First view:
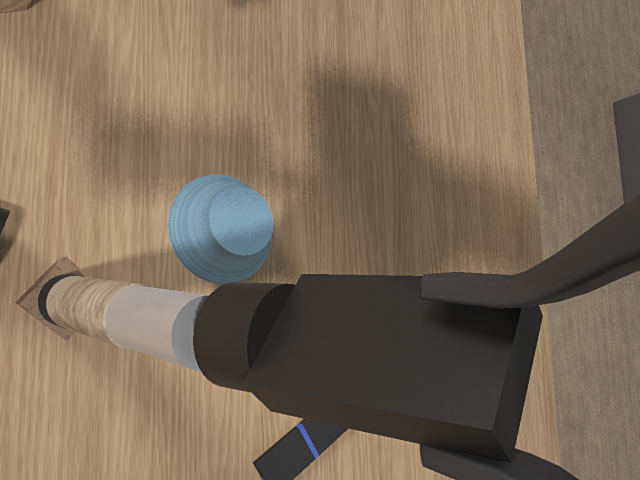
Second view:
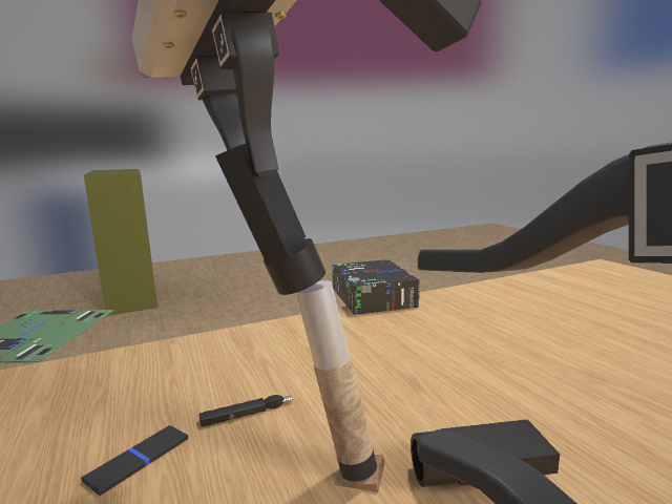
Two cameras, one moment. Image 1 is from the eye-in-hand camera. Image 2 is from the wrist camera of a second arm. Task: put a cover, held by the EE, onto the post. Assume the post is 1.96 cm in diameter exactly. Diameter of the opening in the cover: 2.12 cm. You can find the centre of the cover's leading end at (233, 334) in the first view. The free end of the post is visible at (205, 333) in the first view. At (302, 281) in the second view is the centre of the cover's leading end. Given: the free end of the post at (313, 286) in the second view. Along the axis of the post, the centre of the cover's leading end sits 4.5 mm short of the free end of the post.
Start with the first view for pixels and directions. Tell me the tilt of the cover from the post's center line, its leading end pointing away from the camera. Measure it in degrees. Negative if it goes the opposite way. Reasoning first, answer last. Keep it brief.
Leading end at (233, 334)
50 mm back along its center line: (403, 353)
If it were straight, that would be at (375, 365)
The difference has a component of 27.9 px further from the camera
At about 3.22 px/mm, that's 27.9 / 3.22 = 8.7 mm
Its back end leans asin(8.7 / 50) = 10° that way, so its leading end points nearer to the camera
So: -10
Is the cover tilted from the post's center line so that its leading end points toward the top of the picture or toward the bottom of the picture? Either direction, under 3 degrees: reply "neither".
Down
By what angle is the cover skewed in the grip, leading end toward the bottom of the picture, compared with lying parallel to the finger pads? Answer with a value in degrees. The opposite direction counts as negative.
1
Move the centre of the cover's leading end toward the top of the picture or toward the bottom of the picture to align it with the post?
Down
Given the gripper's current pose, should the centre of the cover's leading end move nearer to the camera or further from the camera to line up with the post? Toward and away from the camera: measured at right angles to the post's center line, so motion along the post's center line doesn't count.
Nearer
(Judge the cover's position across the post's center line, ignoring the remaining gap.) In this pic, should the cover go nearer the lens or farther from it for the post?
Nearer
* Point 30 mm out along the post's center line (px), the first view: (276, 349)
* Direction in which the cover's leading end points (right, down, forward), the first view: [-0.80, 0.02, 0.60]
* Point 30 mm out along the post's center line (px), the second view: (299, 231)
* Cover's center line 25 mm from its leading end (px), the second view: (282, 238)
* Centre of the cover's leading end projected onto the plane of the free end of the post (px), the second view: (304, 289)
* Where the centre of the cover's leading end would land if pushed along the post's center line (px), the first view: (223, 331)
